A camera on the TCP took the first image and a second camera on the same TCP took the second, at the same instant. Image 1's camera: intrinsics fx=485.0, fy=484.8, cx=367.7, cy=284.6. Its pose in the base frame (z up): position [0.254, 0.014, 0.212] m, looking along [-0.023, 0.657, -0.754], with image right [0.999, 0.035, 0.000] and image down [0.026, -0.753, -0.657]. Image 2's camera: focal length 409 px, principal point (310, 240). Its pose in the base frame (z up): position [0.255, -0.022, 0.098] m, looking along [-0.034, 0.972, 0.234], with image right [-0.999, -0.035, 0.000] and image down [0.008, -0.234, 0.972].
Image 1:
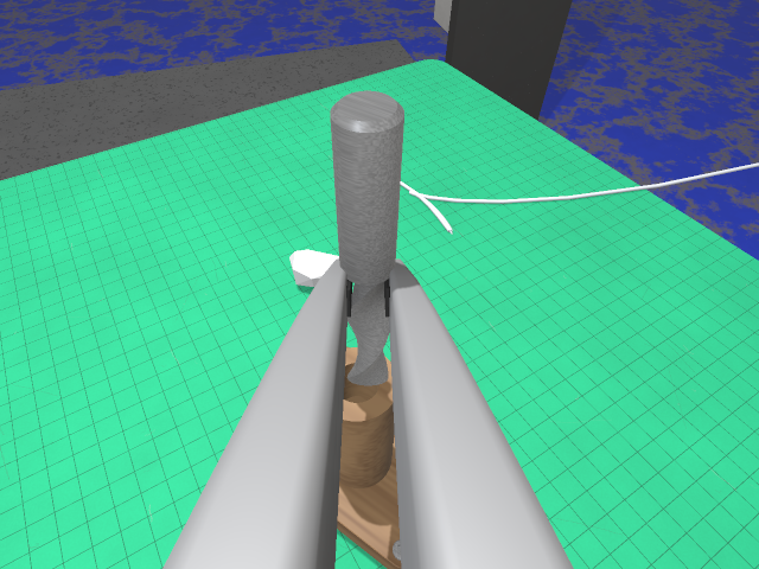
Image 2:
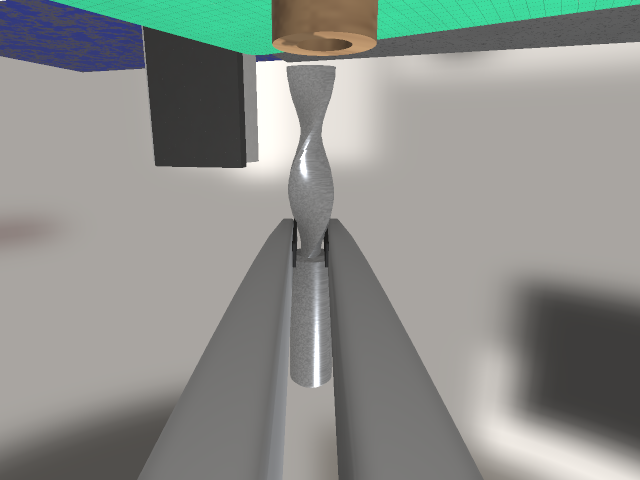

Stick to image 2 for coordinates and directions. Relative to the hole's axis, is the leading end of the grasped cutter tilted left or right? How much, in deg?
0°

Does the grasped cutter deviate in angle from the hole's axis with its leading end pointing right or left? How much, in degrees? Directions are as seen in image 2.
0°

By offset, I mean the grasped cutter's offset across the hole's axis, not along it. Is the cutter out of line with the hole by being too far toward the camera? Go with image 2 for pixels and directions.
Yes

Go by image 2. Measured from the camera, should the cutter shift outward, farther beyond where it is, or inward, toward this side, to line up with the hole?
Outward

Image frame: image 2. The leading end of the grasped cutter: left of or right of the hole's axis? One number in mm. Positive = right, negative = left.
-3

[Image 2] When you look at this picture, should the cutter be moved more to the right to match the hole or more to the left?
right

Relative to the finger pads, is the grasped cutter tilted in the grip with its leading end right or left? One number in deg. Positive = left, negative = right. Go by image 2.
0
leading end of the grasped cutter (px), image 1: (367, 377)
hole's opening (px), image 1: (357, 382)
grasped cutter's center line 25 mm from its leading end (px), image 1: (367, 330)
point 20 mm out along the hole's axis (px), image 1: (355, 347)
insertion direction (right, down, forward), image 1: [0.00, 0.66, 0.75]
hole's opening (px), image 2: (324, 45)
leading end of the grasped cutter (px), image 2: (311, 66)
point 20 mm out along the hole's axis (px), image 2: (323, 125)
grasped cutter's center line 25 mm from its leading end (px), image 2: (311, 164)
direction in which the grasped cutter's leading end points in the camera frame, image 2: [0.00, -0.97, -0.23]
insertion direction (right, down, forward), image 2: [0.00, -0.97, -0.23]
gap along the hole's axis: 6 mm
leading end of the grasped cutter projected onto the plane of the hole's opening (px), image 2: (311, 43)
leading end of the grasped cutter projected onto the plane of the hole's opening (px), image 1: (367, 386)
